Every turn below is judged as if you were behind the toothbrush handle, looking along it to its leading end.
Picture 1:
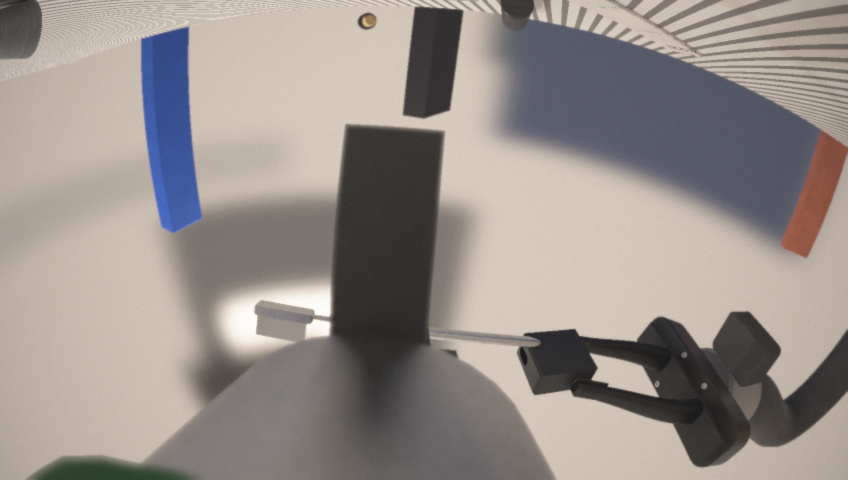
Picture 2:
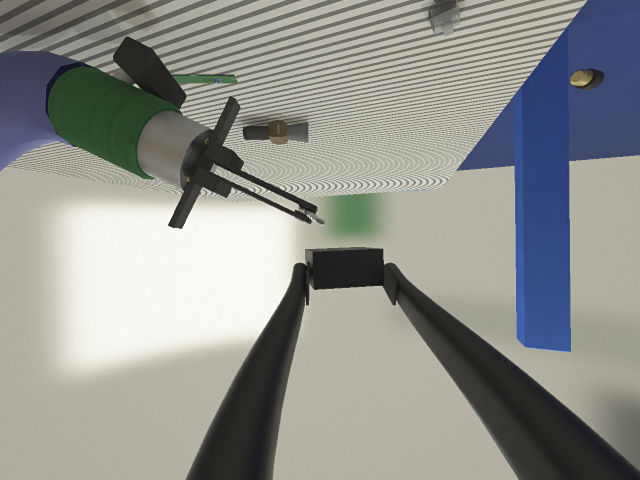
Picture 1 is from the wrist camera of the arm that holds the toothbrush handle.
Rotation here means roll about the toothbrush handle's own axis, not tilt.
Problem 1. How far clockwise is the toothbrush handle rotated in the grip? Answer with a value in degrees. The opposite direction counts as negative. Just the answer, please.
0
